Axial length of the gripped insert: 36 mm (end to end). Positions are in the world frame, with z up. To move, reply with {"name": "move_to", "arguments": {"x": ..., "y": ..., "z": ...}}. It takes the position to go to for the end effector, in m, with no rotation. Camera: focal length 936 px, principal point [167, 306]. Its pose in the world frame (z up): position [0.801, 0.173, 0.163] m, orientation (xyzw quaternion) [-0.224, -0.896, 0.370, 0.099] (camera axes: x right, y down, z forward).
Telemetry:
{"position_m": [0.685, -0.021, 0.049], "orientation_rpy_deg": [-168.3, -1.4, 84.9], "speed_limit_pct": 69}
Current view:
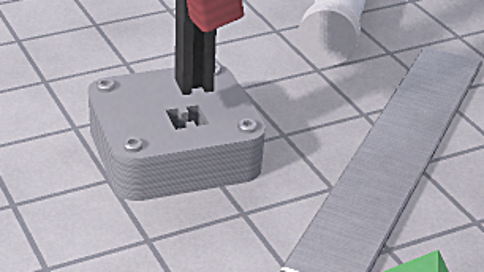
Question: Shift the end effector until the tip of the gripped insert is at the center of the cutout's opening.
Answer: {"name": "move_to", "arguments": {"x": 0.687, "y": -0.021, "z": 0.039}}
